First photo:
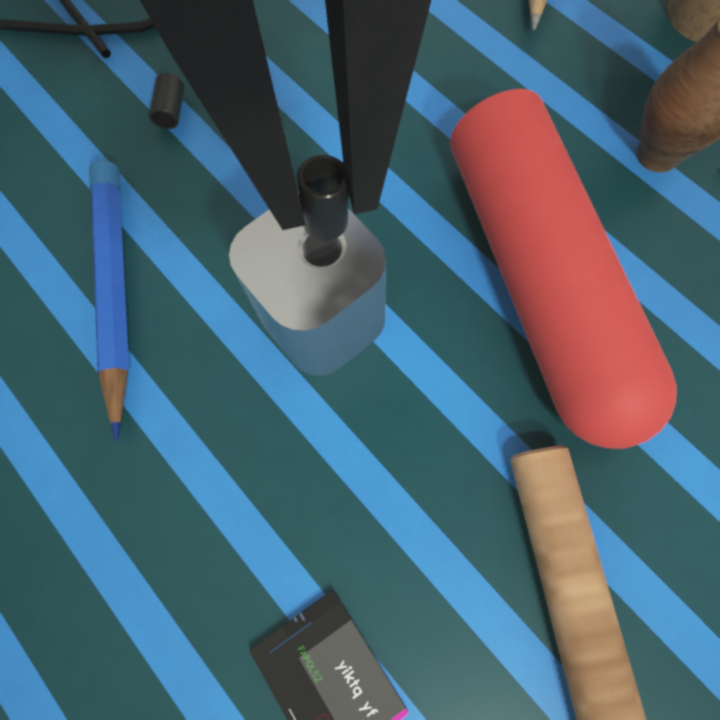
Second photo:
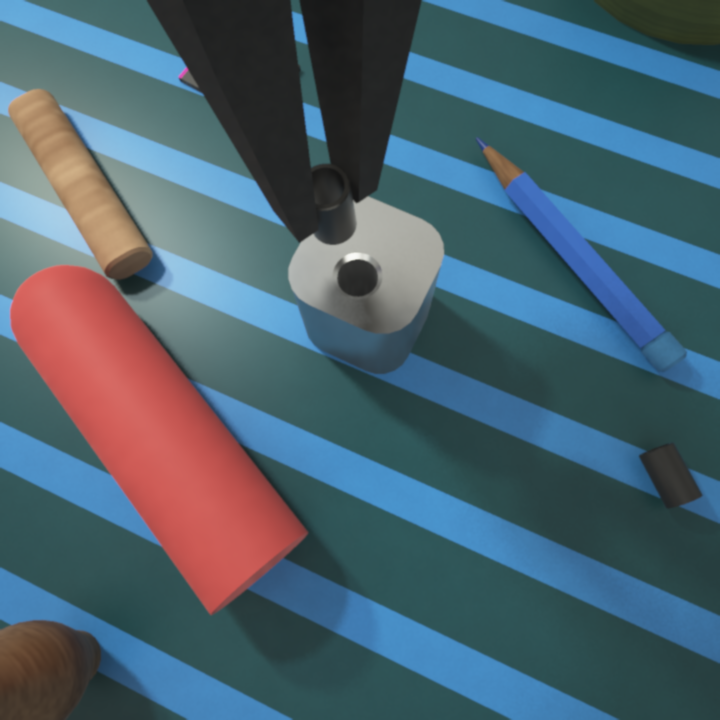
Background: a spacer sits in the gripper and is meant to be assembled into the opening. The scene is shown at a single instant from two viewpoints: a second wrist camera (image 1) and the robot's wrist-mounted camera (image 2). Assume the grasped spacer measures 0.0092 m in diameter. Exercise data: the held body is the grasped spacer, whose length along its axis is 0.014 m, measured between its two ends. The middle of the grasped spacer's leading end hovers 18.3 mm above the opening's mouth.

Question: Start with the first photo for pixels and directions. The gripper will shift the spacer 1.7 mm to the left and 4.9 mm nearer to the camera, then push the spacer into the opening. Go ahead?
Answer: No. That move goes the wrong way. Tilt the spacer's back end 4.1° to the left, pivoting on its bottom. Move the spacer 1.7 mm to the left and 4.9 mm further from the camera. Then guide it straight in.
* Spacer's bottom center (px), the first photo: (325, 220)
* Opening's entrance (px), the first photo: (321, 246)
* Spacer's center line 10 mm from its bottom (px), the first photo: (323, 189)
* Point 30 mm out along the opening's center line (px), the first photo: (305, 164)
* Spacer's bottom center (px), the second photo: (333, 223)
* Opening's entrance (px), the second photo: (357, 275)
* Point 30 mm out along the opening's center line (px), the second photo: (353, 205)
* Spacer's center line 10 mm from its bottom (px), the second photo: (327, 198)
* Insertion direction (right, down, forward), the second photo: [0.02, 0.28, 0.96]
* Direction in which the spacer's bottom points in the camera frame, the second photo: [0.07, 0.23, 0.97]
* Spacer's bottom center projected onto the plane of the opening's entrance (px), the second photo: (338, 263)
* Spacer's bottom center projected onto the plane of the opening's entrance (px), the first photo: (332, 263)

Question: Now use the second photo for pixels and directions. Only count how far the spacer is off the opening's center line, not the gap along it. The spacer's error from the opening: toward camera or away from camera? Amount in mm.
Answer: Away from camera, 3.4 mm.

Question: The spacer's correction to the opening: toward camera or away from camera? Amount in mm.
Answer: Toward camera, 3.4 mm.
